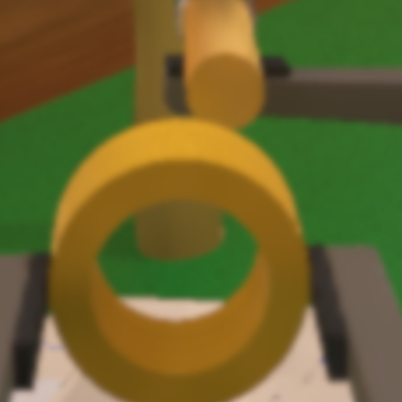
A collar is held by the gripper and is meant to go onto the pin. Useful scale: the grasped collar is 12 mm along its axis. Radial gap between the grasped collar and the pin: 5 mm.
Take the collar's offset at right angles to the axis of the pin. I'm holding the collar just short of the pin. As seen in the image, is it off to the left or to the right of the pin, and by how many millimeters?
To the left, 7.8 mm
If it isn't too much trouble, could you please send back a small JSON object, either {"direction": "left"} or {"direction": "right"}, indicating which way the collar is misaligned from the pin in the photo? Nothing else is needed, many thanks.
{"direction": "left"}
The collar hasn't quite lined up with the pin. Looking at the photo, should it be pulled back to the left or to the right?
It should be pulled back to the right.
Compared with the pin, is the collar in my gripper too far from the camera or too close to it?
It's too far from the camera.
